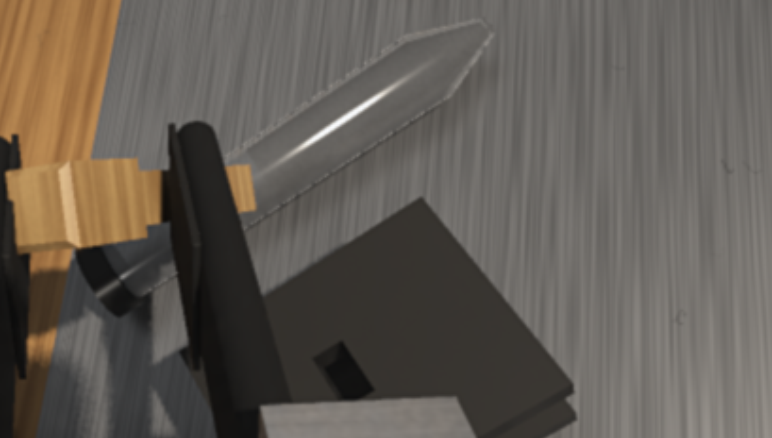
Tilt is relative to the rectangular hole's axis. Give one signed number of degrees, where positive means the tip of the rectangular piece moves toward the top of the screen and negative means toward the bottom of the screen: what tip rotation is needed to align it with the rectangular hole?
-20
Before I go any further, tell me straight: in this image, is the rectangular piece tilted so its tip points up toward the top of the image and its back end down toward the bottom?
Yes
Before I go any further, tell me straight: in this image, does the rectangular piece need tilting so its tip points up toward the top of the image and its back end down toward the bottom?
No
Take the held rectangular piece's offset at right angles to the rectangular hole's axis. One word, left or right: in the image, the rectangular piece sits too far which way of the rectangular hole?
left
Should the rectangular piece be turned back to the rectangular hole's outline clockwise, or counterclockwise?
counterclockwise
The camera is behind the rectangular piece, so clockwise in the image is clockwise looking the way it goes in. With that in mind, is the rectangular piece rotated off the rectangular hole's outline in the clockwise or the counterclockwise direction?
It's rotated off in the clockwise direction.
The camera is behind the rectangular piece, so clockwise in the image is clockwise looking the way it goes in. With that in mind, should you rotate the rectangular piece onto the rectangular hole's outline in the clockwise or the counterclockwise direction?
Rotate it in the counterclockwise direction.
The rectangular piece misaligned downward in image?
No
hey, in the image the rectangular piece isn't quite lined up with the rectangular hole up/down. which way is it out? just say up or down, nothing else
up
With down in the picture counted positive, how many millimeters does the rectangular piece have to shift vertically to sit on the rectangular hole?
30.3 mm
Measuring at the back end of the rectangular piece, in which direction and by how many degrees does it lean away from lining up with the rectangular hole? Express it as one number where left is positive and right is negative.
+14°
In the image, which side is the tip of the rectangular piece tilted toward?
Right
